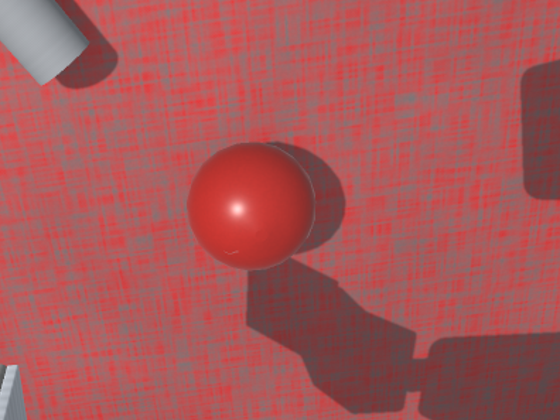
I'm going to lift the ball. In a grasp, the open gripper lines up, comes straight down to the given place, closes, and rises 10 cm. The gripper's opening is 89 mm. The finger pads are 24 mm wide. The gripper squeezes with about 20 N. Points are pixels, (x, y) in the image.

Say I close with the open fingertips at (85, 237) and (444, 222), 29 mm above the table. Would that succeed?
No
